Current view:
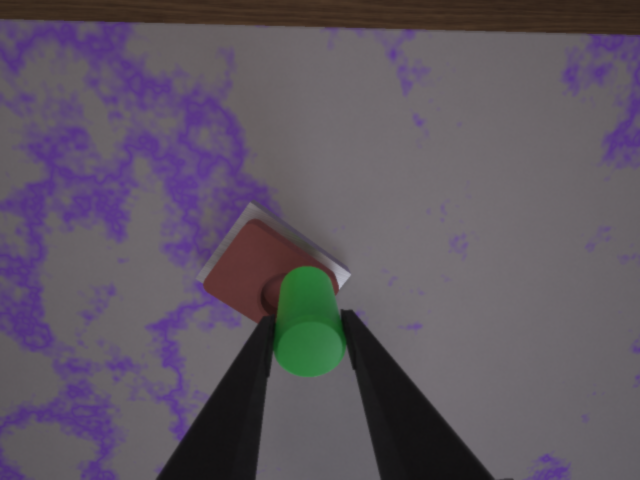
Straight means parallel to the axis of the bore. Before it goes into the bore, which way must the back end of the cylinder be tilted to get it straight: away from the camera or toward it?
The back end must be tilted 3° toward the camera.
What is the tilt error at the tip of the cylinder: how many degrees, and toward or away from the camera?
3° toward the camera
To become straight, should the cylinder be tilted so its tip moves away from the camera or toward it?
It should be tilted so its tip moves away from the camera.
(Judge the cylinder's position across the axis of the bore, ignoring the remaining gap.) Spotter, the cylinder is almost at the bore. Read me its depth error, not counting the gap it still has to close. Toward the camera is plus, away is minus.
+12.8 mm
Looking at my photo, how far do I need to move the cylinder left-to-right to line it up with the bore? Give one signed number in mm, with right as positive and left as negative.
-13.6 mm
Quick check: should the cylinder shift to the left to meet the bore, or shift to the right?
It should shift to the left.
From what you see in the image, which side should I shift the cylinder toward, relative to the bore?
The left
